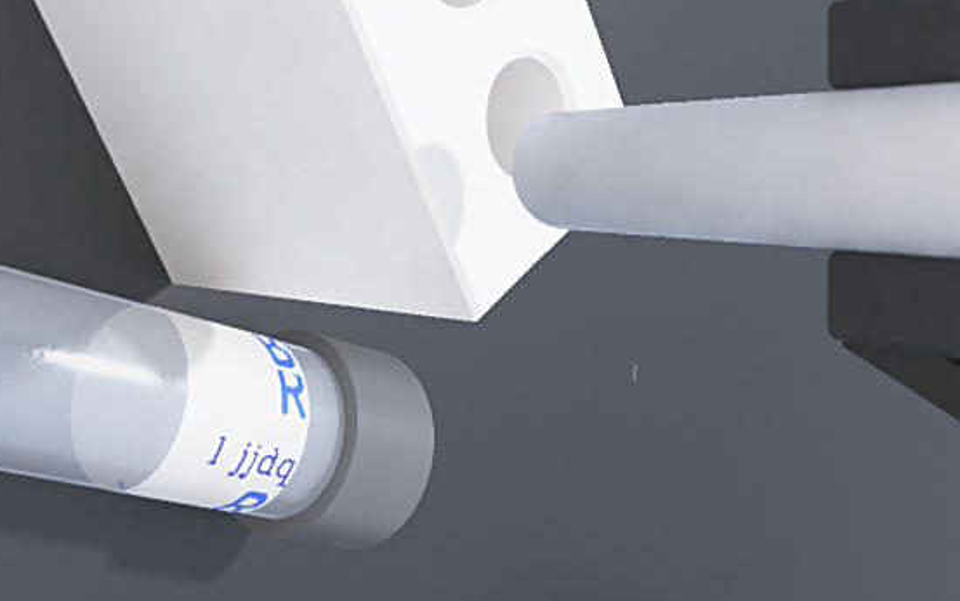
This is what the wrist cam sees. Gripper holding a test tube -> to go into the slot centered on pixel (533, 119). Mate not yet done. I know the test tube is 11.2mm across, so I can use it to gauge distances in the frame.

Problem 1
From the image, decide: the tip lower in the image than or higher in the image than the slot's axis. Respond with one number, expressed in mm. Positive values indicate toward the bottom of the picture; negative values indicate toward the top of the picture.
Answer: 5
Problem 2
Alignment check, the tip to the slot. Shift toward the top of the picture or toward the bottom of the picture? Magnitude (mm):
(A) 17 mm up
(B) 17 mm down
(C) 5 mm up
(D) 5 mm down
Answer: C
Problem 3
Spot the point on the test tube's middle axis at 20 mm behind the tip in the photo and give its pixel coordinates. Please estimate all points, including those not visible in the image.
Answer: (686,170)
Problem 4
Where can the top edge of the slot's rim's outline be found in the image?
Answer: (533,56)
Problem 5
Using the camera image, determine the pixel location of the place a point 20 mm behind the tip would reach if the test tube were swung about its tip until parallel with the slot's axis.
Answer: (753,174)
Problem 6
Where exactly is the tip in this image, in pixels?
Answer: (559,170)
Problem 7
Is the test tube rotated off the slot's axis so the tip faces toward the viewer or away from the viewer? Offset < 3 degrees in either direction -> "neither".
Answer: Away
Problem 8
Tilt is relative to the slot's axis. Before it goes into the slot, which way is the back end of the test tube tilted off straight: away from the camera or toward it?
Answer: The back end is tilted 22° toward the camera.
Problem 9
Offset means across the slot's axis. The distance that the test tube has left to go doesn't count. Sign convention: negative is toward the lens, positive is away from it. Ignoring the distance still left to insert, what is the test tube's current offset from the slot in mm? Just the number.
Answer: -7
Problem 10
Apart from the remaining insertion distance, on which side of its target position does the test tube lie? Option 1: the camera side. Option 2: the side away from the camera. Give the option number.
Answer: 1
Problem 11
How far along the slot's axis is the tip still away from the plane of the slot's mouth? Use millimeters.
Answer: 9 mm
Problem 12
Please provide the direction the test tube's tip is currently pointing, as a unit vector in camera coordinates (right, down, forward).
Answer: [-0.25, 0.00, 0.97]
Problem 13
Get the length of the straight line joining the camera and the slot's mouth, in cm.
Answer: 16.1 cm
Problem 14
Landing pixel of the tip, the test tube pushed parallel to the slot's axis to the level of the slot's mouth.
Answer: (486,168)
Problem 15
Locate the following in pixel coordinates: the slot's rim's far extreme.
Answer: (572,119)
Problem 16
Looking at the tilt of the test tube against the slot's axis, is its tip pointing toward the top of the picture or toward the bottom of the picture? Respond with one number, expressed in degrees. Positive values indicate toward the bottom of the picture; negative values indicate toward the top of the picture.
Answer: 1
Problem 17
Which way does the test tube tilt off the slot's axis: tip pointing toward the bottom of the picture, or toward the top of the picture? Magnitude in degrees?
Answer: 1 degree down
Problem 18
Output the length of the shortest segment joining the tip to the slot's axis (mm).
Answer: 9
